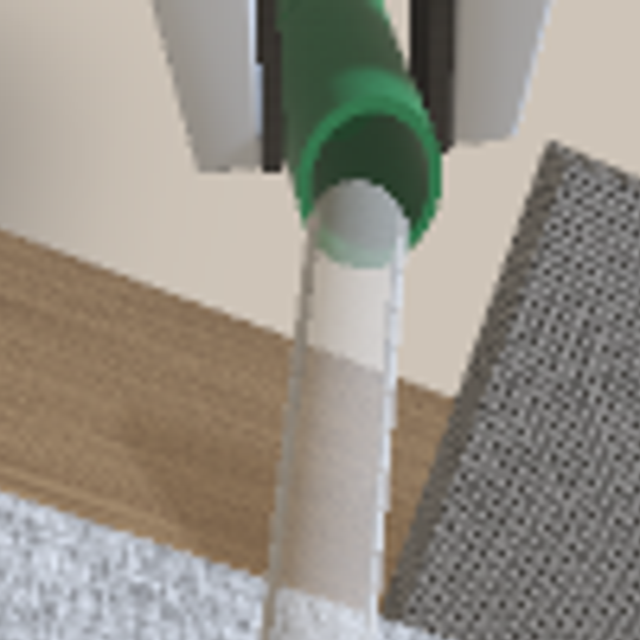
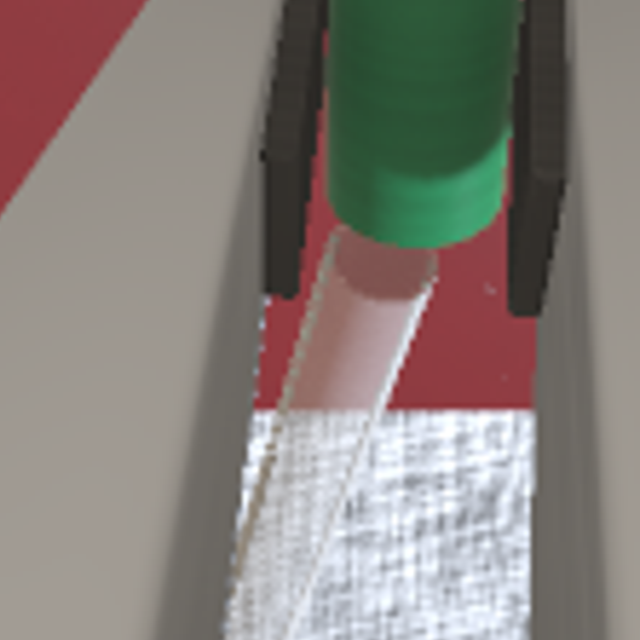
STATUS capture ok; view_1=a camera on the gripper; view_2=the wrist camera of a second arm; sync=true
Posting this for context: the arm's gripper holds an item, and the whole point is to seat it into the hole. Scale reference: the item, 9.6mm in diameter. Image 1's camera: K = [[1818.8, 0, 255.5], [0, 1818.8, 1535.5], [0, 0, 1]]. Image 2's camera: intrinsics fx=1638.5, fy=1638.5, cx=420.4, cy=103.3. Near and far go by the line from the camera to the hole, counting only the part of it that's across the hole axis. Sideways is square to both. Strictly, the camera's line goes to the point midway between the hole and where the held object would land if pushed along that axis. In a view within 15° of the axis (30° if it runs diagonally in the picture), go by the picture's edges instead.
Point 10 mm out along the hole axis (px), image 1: (383, 227)
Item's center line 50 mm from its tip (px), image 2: (286, 533)

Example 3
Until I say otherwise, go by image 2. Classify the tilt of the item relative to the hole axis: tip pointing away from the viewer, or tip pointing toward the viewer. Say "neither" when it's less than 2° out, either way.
Toward

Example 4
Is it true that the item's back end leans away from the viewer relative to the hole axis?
Yes
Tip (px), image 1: (356, 235)
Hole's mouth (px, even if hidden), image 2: (414, 188)
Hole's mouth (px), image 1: (369, 185)
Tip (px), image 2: (382, 256)
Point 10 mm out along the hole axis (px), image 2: (409, 278)

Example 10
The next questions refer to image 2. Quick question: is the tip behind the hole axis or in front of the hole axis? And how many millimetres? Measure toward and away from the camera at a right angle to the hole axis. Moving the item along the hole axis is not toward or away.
Behind, 1 mm

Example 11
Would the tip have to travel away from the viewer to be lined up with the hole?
No
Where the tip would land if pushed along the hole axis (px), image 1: (346, 199)
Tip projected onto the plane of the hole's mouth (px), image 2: (385, 178)

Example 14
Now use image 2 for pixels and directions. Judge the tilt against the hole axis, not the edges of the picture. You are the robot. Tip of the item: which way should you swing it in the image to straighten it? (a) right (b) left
b
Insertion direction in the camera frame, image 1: [-0.09, -0.82, 0.57]
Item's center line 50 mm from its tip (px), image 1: (321, 600)
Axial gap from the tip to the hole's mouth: 9 mm
